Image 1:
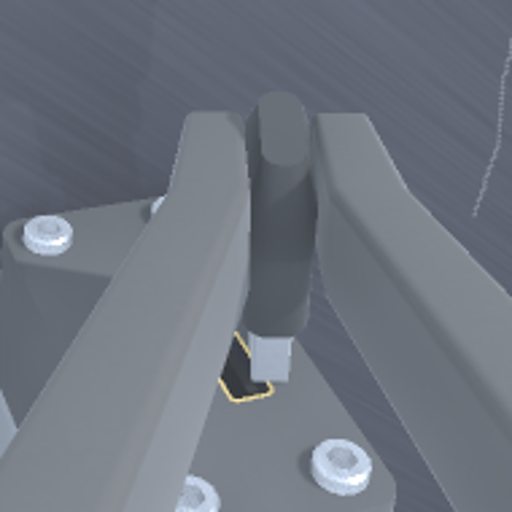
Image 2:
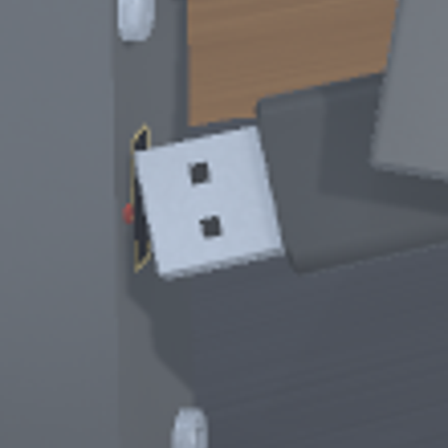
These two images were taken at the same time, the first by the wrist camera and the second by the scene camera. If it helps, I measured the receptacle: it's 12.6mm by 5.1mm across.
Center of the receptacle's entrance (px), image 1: (230, 361)
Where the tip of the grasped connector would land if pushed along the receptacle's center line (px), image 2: (128, 215)
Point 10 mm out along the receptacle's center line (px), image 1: (239, 293)
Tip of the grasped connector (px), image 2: (148, 216)
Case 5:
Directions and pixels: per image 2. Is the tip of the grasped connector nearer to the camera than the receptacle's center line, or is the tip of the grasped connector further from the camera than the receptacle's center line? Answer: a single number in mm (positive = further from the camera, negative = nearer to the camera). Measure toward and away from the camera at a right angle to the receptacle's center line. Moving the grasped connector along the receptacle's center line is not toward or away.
-4.7
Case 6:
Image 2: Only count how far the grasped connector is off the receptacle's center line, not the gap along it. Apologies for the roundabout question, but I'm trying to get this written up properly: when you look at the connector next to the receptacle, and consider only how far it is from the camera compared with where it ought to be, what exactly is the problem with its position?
It's too close to the camera
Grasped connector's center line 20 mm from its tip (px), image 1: (274, 234)
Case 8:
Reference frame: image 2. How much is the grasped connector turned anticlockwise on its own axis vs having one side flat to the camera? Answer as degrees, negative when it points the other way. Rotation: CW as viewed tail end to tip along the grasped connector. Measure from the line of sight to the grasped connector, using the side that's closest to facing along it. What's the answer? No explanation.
-9
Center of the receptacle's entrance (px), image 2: (140, 198)
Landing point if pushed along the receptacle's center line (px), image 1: (265, 351)
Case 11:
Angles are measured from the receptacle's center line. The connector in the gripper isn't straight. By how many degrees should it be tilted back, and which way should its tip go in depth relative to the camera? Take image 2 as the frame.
7°, tip away from the camera
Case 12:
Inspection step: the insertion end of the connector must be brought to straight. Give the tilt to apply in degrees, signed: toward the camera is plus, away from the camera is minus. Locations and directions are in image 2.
-7°
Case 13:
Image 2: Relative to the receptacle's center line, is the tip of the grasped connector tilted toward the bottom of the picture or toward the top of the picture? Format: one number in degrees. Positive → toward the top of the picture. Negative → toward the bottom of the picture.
-15
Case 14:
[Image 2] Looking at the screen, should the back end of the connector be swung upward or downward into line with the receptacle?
downward
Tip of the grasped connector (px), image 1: (267, 338)
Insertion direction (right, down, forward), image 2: [-1.00, -0.05, -0.02]
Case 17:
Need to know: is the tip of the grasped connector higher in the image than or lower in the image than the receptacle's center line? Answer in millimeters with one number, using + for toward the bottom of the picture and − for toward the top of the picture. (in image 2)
+1.7
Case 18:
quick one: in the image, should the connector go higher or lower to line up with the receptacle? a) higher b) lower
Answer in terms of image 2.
a
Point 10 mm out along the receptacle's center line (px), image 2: (245, 203)
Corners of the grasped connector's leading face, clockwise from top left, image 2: (131, 152), (138, 158), (164, 280), (158, 275)
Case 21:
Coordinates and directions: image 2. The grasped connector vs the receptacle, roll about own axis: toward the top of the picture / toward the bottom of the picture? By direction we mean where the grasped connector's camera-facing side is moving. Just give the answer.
Up
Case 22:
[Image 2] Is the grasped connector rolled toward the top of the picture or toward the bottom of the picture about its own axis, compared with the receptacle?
Up
